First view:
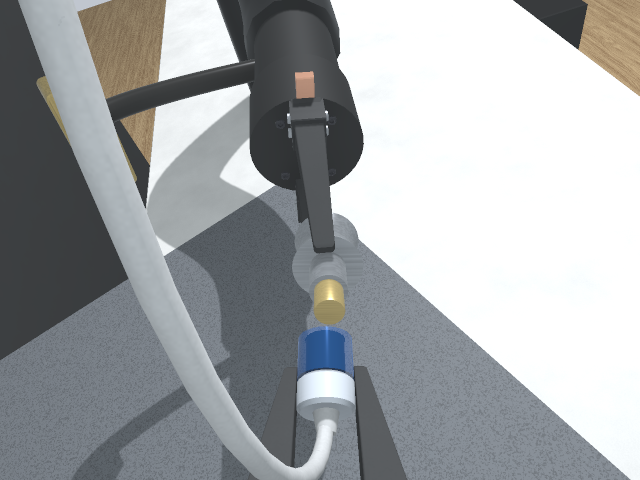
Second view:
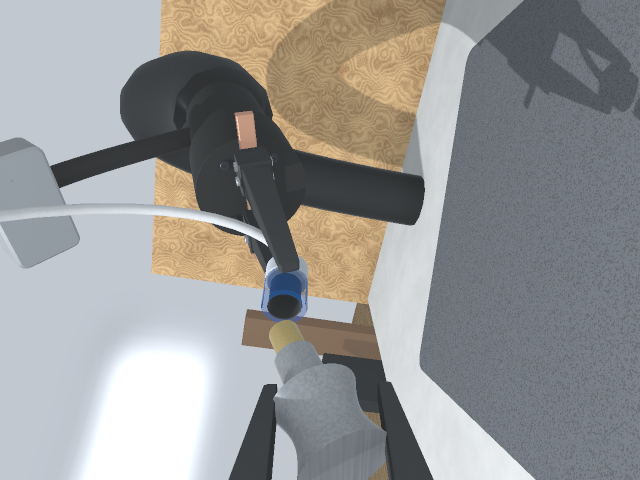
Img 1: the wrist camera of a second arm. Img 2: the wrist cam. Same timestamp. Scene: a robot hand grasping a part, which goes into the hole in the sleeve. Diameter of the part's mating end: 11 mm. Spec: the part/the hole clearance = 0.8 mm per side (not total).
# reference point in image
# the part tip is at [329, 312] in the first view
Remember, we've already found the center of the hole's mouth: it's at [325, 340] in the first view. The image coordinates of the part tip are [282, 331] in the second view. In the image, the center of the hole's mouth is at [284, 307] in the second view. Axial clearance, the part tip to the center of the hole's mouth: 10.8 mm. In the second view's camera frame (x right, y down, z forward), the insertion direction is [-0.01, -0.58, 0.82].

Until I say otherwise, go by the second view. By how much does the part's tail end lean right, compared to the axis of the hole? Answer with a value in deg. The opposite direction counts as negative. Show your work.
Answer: Leading end at [282, 331]
50 mm back along its center line: [339, 450]
If it were straight, that would be at [272, 465]
The difference has a component of 66.1 px right
At about 3.57 px/mm, that's 66.1 / 3.57 = 18.5 mm
Its tail end leans asin(18.5 / 50) = 22° that way, so its leading end points left
Answer: +22

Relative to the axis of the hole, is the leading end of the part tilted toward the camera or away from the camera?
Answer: away

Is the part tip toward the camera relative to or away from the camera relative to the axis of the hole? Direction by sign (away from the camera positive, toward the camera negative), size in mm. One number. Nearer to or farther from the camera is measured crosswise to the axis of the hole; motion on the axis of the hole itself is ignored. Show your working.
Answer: The second view: leading end at [282, 331], hole at [284, 307]
The first view: leading end at [329, 312], hole at [325, 340]
Let g be the gap along the axis, d the offset away from the second view's camera, and s the offset to the right in the second view
s ≈ 0.1 mm
In the second view it looks 8.7 mm out along the axis: 0.69 g + 0.72 d = 8.7
In the first view it looks 1.7 mm across the axis (right is positive): 0.99 d + 0.13 s = 1.7
Solving: g = 10.8 mm, d = 1.7 mm
Answer: +1.7
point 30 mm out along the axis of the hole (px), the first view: [324, 268]
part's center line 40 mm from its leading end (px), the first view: [327, 257]
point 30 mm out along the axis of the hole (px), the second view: [279, 370]
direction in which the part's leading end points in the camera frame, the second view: [-0.38, -0.52, 0.76]
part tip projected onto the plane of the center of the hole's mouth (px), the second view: [284, 310]
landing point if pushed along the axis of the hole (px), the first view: [330, 340]
